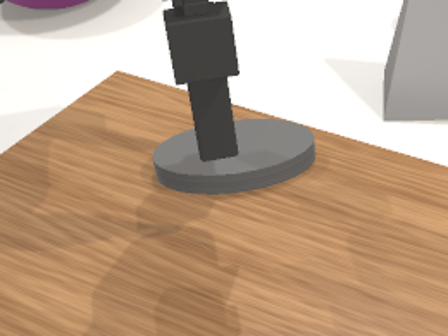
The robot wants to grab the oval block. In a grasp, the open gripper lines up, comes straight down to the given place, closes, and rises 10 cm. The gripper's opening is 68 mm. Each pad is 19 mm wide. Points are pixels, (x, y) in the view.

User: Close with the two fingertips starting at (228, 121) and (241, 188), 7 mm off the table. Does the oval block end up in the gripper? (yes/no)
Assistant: yes
